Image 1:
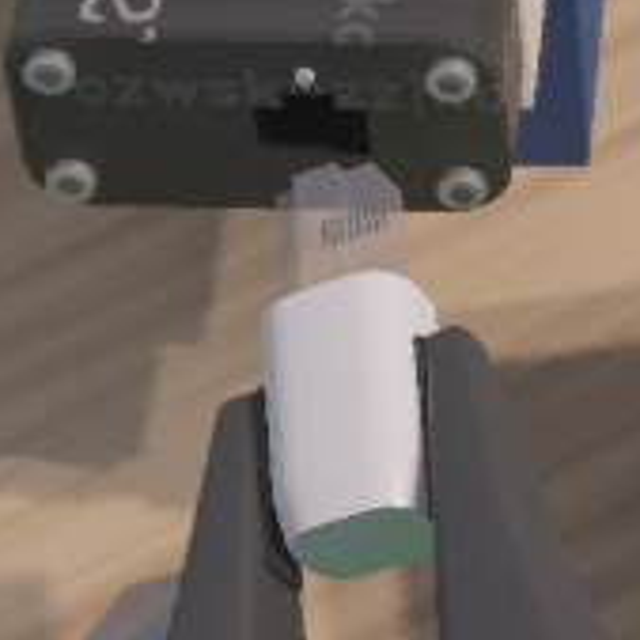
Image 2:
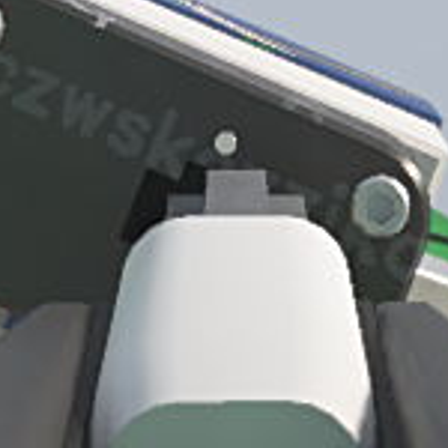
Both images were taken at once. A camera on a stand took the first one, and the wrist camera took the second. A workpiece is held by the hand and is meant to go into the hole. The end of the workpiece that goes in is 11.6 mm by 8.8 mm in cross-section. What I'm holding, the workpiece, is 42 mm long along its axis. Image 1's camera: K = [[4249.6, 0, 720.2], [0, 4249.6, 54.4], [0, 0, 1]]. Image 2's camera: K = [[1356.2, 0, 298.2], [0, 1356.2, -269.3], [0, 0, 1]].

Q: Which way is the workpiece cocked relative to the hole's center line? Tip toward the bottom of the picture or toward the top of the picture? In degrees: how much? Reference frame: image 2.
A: Up, 12°

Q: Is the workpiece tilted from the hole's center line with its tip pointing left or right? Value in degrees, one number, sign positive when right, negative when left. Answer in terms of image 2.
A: -5

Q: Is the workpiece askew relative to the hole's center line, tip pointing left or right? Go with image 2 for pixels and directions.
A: Left

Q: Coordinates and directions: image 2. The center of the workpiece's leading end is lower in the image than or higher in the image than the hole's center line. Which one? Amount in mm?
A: Higher, 1.5 mm

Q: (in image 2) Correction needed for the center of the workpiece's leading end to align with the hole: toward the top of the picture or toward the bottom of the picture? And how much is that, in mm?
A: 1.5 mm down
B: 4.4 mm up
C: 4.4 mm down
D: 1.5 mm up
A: A

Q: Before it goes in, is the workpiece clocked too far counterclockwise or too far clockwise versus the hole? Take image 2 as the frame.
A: counterclockwise

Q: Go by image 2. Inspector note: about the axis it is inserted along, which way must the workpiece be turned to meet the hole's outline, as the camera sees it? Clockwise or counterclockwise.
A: clockwise

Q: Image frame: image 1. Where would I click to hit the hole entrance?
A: (312, 130)

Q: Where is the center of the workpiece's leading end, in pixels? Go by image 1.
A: (338, 192)

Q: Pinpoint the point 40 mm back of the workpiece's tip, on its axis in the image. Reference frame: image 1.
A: (365, 524)

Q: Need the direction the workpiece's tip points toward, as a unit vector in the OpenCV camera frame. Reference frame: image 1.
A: [-0.12, -0.81, 0.57]

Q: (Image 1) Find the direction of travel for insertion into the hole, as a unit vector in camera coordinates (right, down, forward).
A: [0.05, -0.72, 0.69]

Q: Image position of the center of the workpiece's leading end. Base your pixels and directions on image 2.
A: (236, 233)

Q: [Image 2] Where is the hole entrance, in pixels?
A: (190, 230)

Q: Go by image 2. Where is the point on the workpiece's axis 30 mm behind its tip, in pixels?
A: (234, 402)

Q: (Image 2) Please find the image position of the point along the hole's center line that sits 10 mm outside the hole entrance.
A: (175, 247)

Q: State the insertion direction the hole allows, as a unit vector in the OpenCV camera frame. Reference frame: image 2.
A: [0.05, 0.21, 0.98]

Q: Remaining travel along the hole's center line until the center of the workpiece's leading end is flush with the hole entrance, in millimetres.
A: 11.9 mm

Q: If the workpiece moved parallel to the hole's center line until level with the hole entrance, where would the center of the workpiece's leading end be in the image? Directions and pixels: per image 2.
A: (248, 213)

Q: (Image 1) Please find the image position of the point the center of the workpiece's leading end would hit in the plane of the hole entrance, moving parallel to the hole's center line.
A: (350, 109)
